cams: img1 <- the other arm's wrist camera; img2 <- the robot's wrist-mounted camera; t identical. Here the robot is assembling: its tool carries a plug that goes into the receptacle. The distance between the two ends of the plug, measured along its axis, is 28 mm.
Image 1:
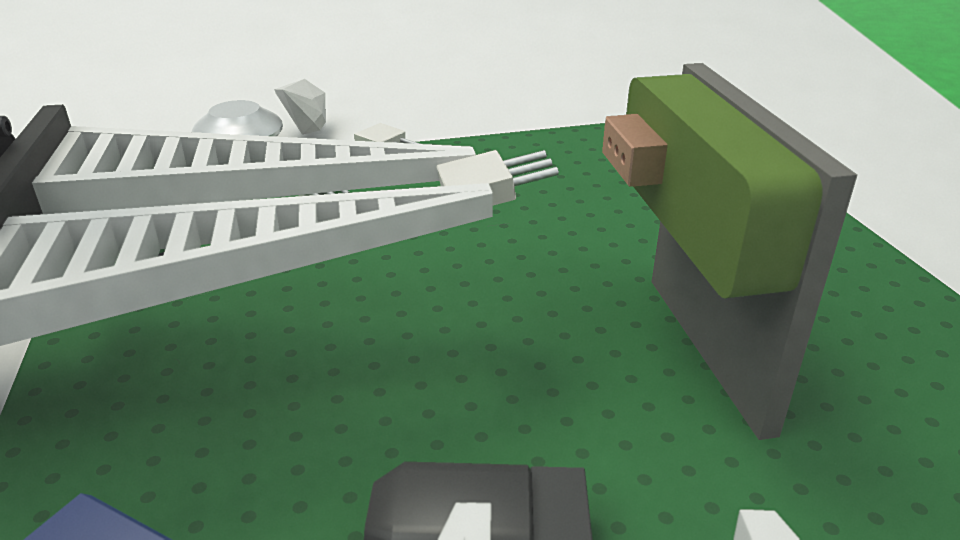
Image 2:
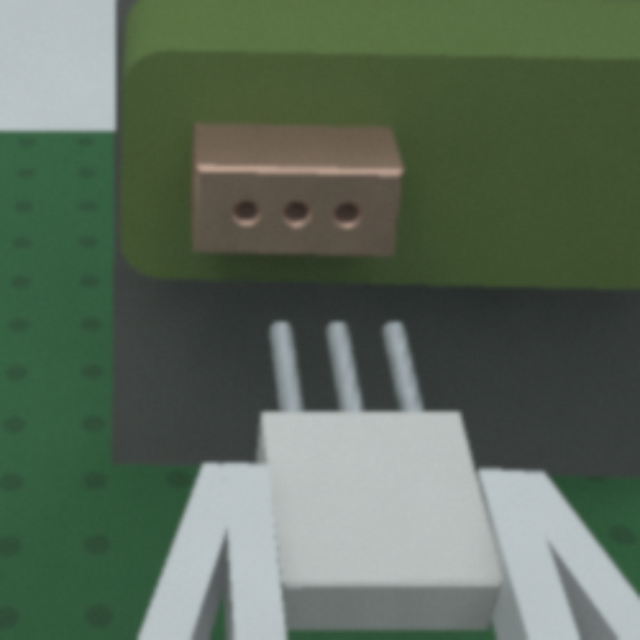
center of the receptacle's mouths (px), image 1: (616, 150)
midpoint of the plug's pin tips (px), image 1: (551, 162)
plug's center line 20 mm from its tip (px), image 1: (473, 182)
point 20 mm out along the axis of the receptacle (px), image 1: (539, 156)
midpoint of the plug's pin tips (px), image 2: (336, 329)
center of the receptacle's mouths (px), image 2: (296, 213)
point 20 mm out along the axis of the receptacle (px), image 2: (317, 338)
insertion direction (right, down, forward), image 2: [0.03, -0.43, 0.90]
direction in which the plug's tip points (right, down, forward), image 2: [-0.01, -0.57, 0.82]
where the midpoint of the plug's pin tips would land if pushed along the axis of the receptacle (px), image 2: (316, 221)
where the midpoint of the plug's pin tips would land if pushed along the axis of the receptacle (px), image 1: (618, 156)
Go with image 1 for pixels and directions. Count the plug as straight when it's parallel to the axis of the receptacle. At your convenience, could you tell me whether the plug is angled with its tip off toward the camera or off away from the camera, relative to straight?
Toward
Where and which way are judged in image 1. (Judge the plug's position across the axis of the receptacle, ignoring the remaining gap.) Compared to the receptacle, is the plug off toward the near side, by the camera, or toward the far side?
Toward the near side, 1.5 mm.
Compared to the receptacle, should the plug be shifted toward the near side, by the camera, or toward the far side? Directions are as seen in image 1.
Toward the far side, 1.5 mm.
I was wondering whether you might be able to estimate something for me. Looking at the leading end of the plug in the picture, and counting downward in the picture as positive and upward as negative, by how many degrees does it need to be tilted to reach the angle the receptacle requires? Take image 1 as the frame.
+9°
